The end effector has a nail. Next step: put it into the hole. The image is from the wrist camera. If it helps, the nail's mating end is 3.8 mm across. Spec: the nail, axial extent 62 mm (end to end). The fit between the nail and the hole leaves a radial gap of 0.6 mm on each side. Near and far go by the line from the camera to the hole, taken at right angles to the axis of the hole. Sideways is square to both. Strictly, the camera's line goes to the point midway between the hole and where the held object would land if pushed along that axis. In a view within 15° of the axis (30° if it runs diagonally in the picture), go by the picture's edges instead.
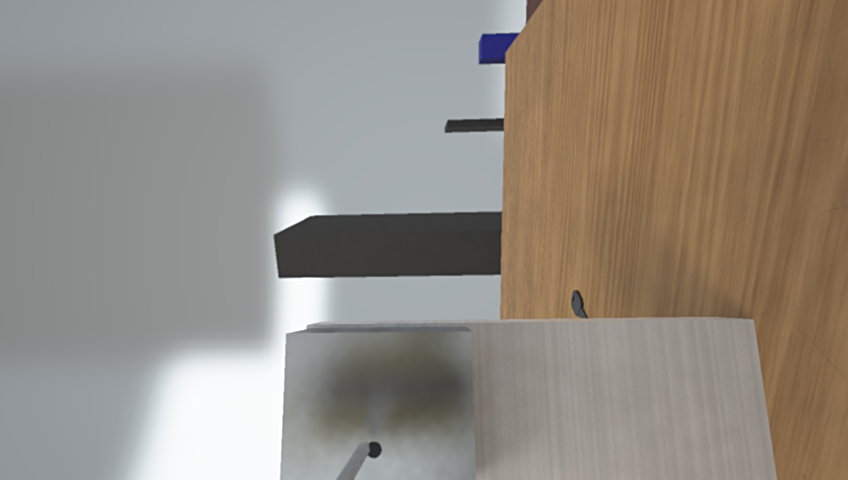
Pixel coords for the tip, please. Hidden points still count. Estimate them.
(367, 442)

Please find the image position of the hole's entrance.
(373, 449)

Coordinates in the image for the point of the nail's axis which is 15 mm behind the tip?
(354, 463)

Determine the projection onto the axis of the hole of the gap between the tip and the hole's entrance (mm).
3

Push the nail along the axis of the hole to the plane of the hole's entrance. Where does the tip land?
(369, 438)

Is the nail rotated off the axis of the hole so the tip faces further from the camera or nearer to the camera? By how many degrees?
1 degree nearer

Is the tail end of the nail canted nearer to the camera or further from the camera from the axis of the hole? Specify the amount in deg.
1 degree further

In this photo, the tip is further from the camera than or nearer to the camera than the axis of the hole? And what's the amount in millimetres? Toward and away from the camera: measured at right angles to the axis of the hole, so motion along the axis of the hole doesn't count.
2 mm nearer

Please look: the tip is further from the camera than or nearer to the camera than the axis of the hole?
Nearer

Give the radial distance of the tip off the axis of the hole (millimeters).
4

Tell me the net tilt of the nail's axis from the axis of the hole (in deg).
2
